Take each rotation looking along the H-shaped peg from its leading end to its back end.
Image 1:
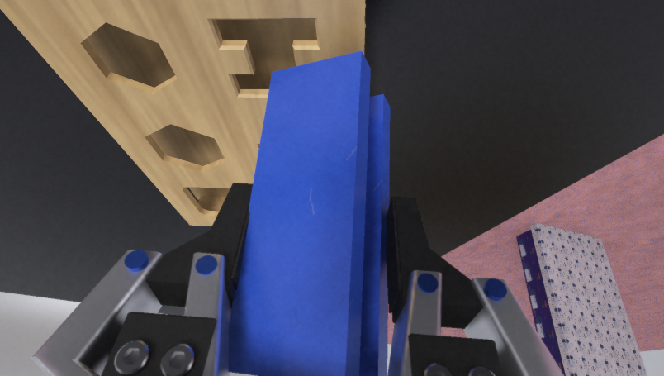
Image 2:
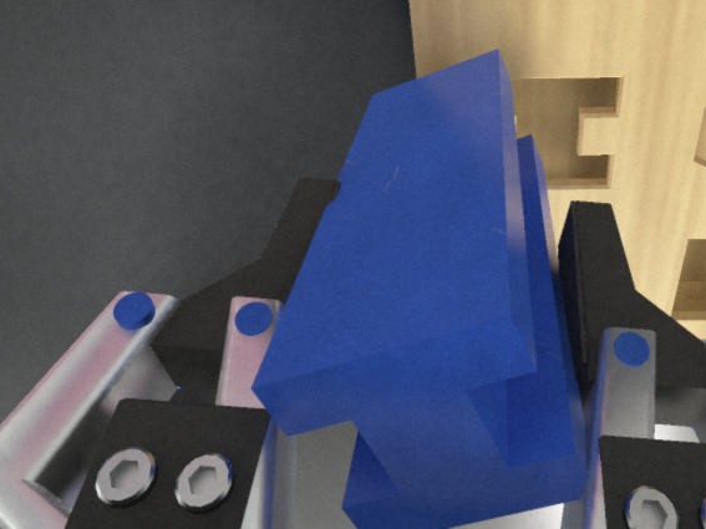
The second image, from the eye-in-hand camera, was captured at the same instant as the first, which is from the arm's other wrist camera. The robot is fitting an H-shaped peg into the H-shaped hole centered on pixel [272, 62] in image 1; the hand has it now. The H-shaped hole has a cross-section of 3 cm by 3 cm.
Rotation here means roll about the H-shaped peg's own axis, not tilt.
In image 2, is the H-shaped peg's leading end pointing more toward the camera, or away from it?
Away

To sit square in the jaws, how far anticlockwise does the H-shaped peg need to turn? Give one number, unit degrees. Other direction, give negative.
26
